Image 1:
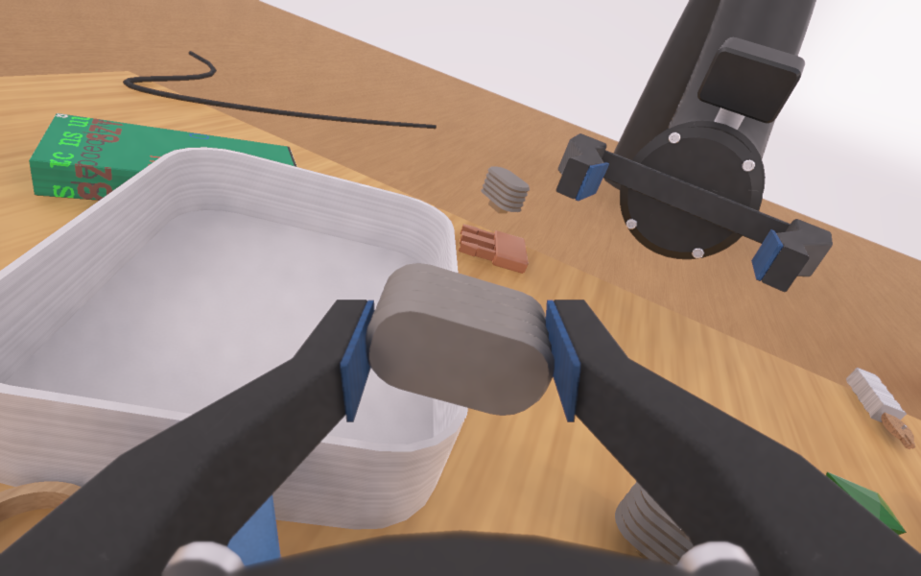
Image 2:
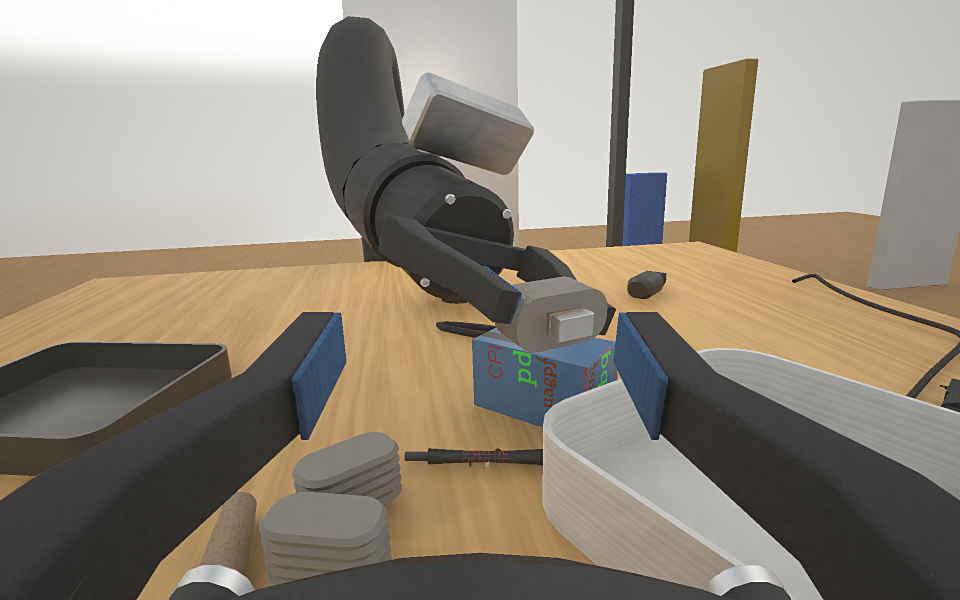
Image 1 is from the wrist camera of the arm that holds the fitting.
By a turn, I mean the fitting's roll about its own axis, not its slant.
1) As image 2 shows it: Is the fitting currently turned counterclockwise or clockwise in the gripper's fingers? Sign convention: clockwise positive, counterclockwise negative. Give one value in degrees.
-17

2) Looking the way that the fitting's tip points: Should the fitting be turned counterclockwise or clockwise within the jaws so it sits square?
counterclockwise

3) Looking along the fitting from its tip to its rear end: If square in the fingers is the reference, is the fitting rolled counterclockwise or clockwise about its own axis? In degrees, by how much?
17° counterclockwise

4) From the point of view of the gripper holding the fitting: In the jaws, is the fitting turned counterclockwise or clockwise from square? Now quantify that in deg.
17° clockwise
